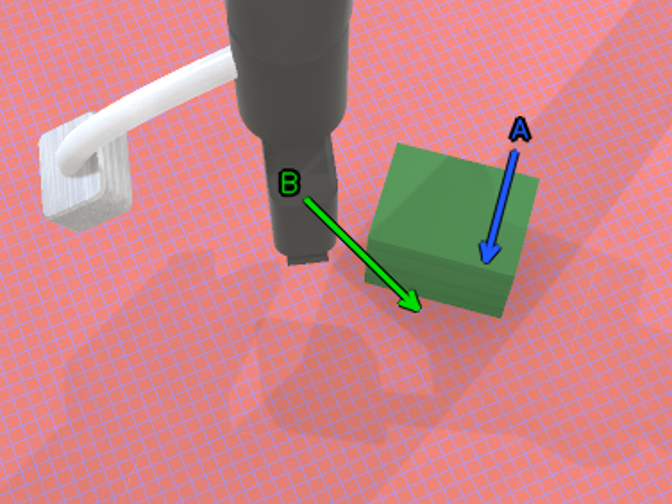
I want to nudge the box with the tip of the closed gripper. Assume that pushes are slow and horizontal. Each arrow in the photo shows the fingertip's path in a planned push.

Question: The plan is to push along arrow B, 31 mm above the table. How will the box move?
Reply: It slides, and turns counterclockwise by about 45° (seen from above).
